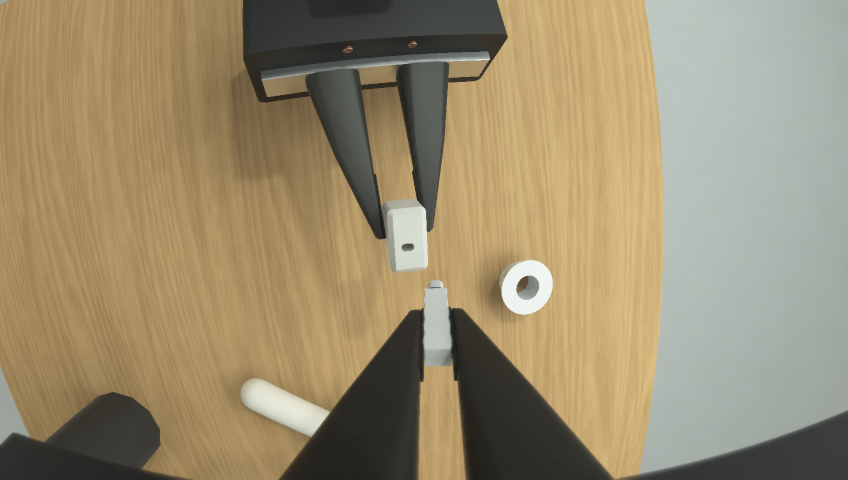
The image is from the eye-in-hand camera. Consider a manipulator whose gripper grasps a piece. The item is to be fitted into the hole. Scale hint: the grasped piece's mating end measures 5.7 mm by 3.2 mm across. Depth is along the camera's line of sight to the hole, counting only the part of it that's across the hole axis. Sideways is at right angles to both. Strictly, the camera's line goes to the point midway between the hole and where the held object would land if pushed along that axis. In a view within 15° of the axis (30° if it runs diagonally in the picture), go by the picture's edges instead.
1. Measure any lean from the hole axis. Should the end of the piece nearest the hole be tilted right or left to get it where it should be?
left
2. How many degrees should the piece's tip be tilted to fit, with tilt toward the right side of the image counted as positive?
-12°
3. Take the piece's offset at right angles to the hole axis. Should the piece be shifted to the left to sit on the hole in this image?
Yes
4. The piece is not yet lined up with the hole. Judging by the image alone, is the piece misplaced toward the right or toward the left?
Toward the right
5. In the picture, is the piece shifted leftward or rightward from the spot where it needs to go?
It's shifted rightward.
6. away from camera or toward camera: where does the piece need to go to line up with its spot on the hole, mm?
away from camera, 1.2 mm
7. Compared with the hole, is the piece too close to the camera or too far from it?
Too close
